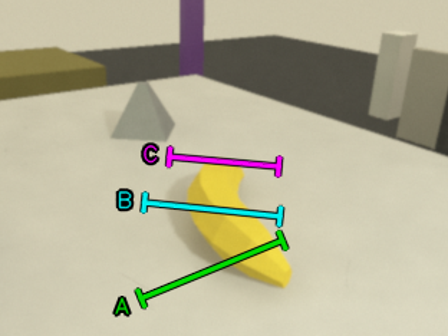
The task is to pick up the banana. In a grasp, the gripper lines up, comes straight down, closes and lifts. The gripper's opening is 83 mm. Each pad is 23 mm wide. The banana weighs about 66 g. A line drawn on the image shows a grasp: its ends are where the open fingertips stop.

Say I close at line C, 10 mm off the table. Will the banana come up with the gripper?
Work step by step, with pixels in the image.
Open fingertips: (169, 156) and (278, 166)
Way in: clear.
The fingers overlap it by 3 mm from their tips.
They meet a corner or a slope.
That's too steep for friction to hold.
Answer: No
